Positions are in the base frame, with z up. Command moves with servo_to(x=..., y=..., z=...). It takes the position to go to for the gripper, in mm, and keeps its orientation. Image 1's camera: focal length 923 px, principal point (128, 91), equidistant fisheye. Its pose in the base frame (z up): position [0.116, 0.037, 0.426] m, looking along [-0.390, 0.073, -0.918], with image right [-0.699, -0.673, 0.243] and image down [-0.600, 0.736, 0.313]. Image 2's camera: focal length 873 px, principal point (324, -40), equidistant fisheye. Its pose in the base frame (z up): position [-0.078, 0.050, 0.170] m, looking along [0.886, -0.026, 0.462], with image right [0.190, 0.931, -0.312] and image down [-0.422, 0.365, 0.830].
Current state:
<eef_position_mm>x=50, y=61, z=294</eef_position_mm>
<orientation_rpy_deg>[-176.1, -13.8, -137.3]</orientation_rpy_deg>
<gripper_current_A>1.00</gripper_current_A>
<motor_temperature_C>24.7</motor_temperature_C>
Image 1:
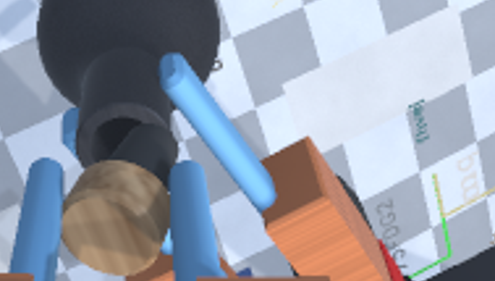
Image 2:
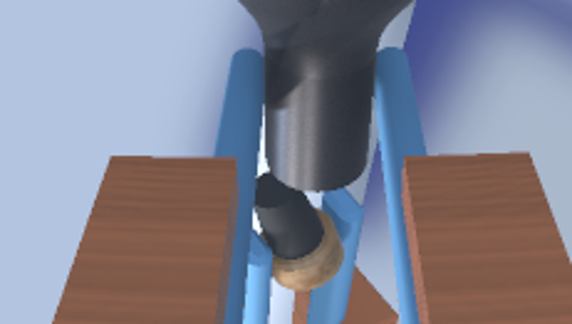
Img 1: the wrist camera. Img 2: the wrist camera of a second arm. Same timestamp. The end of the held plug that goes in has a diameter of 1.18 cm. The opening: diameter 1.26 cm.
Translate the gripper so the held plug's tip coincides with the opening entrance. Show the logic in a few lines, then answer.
Now at x=50, y=61, z=294
Move by x=-2, y=5, z=-13
x: 50 - 2 = 48
y: 61 + 5 = 66
z: 294 - 13 = 281
Answer: servo_to(x=48, y=66, z=281)
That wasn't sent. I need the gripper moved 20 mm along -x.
servo_to(x=30, y=61, z=294)
